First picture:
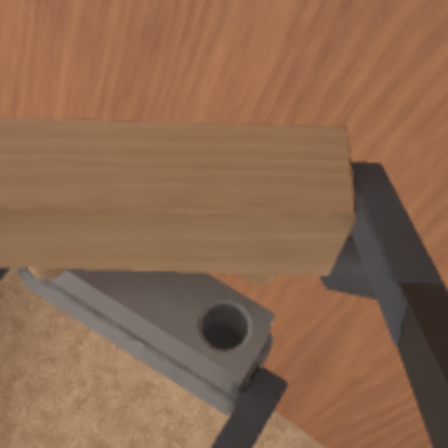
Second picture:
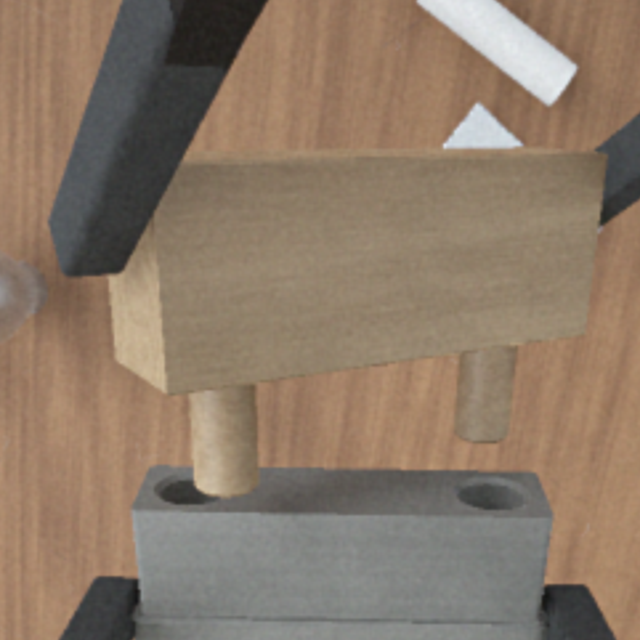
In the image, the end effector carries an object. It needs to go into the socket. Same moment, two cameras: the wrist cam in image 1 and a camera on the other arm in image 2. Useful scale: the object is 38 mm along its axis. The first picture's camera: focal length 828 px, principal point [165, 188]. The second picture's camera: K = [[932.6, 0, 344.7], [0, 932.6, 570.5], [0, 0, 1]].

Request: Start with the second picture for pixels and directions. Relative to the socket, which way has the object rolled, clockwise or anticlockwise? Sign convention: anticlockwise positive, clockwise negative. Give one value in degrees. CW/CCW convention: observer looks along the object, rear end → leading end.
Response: 32
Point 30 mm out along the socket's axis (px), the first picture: [128, 208]
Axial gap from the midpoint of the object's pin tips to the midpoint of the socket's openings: 3.6 mm
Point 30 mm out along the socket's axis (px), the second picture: [346, 261]
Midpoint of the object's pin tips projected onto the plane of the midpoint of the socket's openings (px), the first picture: [153, 270]

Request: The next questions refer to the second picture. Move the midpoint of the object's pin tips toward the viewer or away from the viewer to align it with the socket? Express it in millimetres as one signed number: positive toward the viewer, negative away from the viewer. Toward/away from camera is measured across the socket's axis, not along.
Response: 2.0
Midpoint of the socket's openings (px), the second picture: [343, 490]
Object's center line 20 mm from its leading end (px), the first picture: [153, 216]

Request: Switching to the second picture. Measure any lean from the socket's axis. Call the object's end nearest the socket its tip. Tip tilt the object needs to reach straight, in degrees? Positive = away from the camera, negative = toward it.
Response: +4°
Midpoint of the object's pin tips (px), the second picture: [363, 459]
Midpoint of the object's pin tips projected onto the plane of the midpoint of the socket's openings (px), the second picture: [363, 484]
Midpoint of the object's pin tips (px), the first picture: [153, 264]
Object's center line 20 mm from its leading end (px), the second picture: [367, 308]
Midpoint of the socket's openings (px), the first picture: [136, 271]
